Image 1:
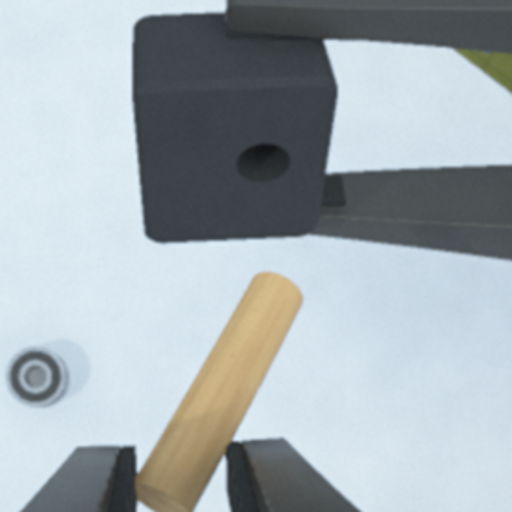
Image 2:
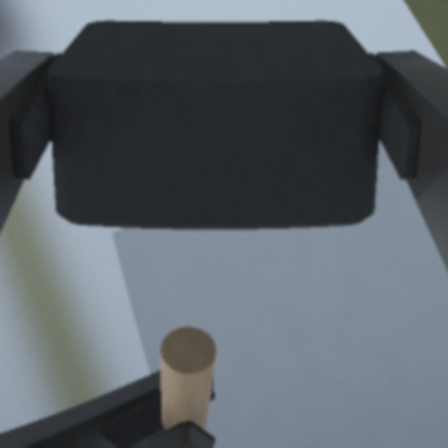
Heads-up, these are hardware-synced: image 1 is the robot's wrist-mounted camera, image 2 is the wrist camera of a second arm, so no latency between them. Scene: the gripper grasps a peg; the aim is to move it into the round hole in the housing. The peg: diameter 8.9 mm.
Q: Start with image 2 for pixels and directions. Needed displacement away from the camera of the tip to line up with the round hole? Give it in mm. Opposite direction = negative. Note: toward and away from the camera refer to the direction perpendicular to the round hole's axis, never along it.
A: -1.4

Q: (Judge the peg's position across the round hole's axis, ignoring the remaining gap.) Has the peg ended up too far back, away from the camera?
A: Yes

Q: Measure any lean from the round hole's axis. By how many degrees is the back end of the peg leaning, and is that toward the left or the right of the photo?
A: 1.9°, toward the left.

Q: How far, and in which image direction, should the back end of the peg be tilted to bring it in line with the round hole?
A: 1.9° to the right

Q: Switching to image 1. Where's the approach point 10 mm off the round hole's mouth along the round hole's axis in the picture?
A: (269, 203)

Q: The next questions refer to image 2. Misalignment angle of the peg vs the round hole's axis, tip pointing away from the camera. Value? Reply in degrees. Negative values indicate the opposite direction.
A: -29.2

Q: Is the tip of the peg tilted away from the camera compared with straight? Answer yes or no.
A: no

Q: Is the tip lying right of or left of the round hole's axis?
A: Left

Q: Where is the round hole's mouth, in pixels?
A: (200, 194)

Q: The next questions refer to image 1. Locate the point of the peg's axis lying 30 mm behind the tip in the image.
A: (191, 447)

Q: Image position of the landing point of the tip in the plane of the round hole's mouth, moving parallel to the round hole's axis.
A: (256, 155)

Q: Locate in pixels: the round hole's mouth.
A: (263, 163)

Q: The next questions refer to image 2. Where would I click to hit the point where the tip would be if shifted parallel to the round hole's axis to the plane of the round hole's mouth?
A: (186, 190)

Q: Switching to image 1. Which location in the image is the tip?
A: (277, 292)

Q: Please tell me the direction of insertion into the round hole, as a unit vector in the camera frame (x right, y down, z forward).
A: [-0.02, -0.76, 0.65]

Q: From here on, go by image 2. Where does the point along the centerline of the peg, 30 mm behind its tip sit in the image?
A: (185, 405)

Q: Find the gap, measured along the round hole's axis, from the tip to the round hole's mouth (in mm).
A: 30.3 mm

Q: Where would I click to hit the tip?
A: (188, 350)
